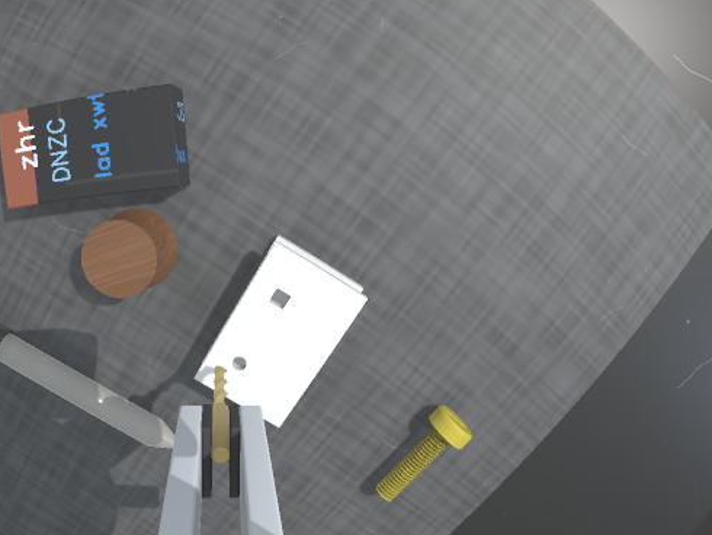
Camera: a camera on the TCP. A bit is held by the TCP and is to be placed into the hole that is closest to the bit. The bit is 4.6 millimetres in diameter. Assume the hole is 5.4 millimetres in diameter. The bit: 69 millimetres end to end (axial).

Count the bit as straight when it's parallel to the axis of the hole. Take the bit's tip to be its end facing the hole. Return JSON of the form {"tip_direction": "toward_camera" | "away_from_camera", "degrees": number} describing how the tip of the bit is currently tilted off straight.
{"tip_direction": "away_from_camera", "degrees": 5}
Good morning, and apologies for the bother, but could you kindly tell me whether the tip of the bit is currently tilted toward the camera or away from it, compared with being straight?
Away
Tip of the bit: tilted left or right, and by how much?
Left by 7°
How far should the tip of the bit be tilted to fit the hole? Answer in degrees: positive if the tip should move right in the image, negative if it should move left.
+7°
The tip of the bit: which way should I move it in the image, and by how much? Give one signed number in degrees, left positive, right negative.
-7°
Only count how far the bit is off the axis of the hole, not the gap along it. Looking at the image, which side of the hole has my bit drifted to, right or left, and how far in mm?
Left, 6 mm
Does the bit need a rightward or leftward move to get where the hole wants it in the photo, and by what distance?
Rightward, 6 mm
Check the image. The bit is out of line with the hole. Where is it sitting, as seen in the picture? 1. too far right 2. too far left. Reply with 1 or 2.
2
